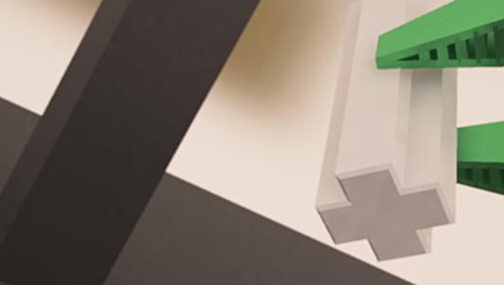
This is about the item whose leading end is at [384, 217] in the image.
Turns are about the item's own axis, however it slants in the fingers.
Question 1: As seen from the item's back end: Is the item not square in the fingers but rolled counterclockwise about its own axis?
no
